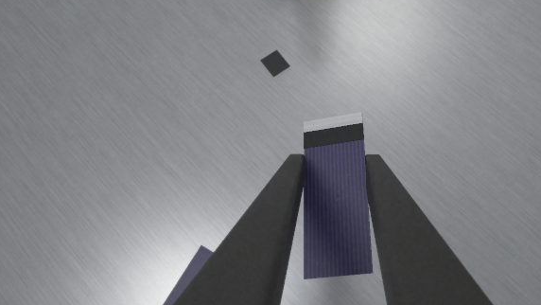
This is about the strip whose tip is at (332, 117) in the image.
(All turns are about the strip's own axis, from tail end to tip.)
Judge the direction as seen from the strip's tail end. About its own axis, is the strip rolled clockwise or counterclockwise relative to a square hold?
counterclockwise
